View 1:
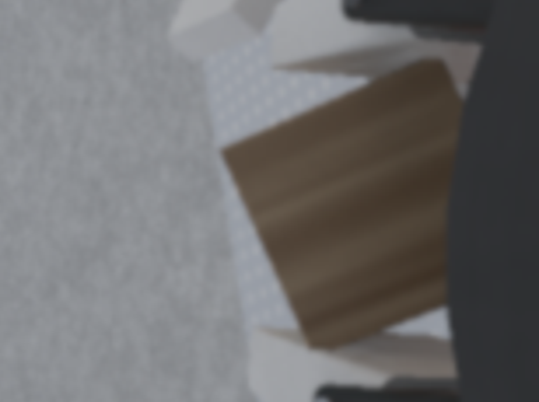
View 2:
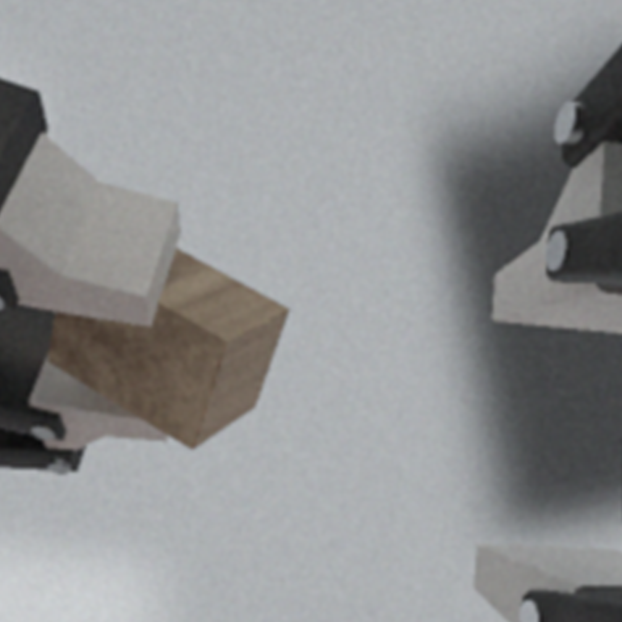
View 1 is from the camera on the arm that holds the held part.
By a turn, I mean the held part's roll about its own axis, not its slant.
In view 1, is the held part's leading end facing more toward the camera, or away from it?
Away
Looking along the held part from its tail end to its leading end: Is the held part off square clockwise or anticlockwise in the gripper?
Anticlockwise
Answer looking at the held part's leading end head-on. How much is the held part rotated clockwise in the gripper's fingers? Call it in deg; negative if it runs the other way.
28
